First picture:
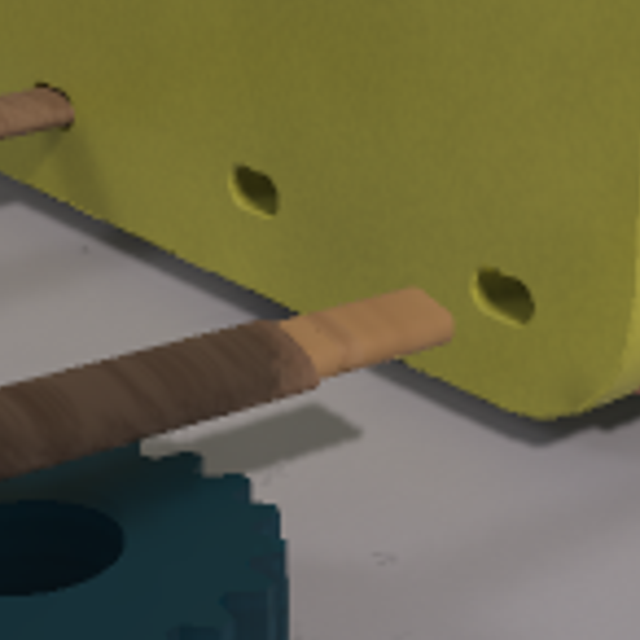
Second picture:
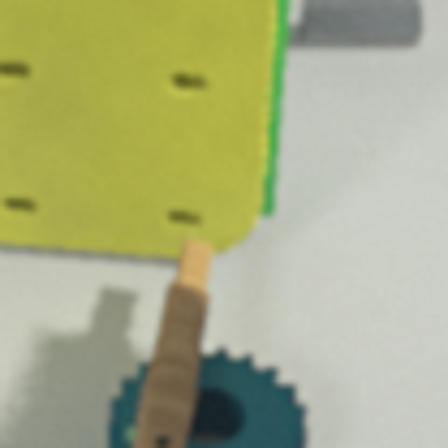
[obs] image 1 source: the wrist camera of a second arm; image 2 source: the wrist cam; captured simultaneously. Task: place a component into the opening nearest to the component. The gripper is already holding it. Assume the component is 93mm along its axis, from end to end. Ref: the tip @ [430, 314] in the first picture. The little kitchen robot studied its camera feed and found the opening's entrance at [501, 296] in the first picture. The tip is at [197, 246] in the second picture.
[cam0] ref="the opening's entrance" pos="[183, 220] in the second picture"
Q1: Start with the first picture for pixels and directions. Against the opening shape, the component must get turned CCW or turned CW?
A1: CCW
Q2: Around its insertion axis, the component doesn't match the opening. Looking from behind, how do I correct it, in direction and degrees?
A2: Counter-clockwise by 13°
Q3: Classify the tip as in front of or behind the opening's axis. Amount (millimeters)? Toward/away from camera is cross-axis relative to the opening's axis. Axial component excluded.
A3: 4.5 mm in front
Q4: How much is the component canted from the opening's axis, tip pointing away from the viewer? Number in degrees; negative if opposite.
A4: -1
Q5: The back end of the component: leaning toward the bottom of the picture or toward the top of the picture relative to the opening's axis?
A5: up
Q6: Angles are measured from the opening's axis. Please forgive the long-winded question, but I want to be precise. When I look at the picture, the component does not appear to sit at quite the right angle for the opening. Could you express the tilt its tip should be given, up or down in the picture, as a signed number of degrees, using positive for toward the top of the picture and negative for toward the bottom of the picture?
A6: +2°
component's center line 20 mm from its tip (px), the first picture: [216, 373]
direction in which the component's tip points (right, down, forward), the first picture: [0.72, -0.21, 0.66]
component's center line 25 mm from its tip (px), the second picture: [181, 331]
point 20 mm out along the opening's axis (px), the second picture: [173, 284]
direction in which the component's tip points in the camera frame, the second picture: [0.15, -0.53, 0.83]
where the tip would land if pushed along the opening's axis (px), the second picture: [202, 211]
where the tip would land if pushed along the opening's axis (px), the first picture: [534, 281]
